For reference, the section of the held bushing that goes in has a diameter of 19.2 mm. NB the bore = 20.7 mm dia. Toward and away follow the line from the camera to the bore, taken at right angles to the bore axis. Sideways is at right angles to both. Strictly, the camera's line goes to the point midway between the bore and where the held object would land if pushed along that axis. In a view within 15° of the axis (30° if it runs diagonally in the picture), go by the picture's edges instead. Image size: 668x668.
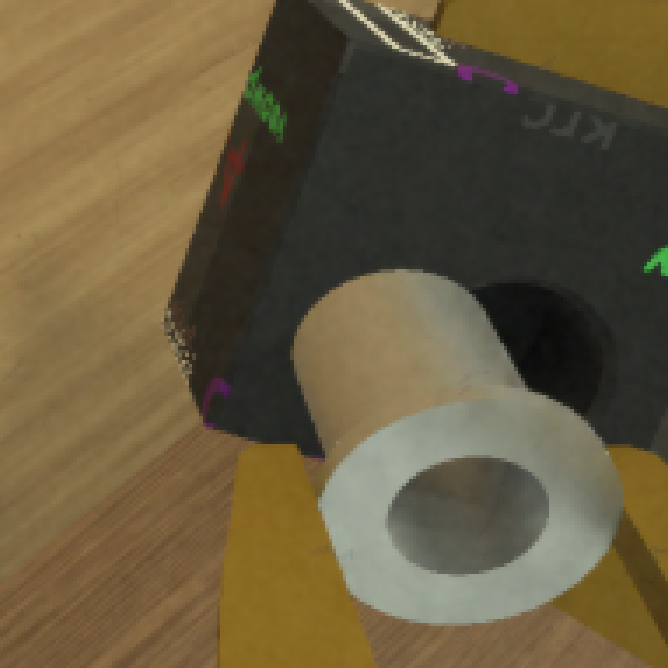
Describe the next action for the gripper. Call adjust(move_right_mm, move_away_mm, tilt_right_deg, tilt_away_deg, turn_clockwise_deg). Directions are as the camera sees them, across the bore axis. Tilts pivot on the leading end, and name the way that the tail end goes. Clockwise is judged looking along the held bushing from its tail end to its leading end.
adjust(8.3, 21.8, 8, -11, 0)
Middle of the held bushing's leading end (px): [390, 348]
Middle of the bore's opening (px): [511, 374]
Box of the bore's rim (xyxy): [416, 287, 607, 459]
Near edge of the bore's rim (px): [458, 304]
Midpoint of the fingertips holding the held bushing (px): [436, 460]
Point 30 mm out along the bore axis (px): [642, 531]
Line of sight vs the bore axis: 33.9 degrees
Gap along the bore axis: 19 mm
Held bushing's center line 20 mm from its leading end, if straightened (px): [466, 456]
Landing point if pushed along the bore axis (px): [335, 269]
